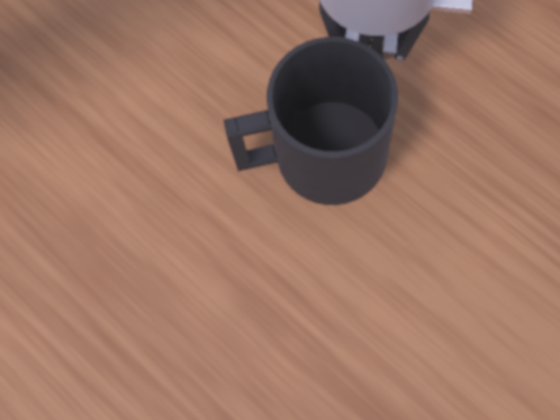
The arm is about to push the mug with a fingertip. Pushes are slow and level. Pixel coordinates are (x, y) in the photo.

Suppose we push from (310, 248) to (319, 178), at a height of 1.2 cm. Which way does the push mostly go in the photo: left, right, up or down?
up

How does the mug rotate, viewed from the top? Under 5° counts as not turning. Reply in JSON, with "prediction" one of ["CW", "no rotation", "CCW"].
{"prediction": "no rotation"}
